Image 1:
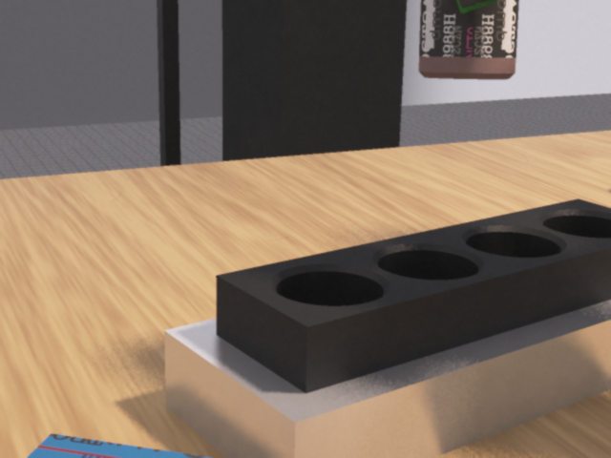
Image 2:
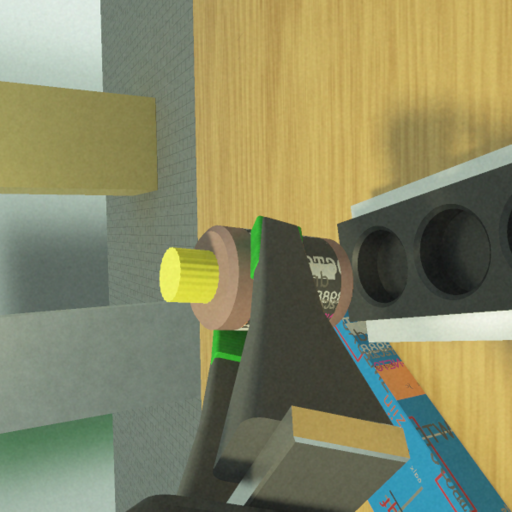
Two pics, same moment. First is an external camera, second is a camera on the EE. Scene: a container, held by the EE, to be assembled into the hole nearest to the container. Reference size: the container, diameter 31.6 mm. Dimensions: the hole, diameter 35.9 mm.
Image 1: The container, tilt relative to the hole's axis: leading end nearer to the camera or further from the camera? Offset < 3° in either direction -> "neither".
nearer
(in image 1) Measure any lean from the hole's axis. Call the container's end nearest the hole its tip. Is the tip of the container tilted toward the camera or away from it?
toward
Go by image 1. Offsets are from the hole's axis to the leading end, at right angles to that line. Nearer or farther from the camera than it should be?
nearer
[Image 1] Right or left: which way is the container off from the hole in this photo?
It's off to the right.
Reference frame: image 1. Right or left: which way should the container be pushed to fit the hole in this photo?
It should be pushed to the left.
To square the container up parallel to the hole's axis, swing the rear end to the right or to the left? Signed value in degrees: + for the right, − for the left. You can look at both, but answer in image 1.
2
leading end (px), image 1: (466, 78)
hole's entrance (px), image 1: (428, 260)
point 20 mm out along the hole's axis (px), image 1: (431, 206)
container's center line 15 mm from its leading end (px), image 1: (468, 32)
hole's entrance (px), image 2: (448, 252)
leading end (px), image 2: (326, 284)
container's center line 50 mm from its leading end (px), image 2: (194, 276)
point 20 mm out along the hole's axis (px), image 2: (413, 253)
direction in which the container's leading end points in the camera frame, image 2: [0.85, 0.08, 0.52]
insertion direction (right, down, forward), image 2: [0.88, -0.04, 0.47]
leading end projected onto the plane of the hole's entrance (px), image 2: (458, 273)
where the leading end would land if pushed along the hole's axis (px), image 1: (452, 266)
